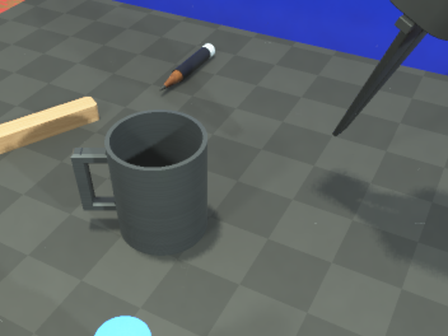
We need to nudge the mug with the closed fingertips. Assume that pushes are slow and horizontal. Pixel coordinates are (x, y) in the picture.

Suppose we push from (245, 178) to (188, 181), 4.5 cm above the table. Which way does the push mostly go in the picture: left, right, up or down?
left

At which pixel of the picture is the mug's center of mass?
(153, 189)

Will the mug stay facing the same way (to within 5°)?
Yes
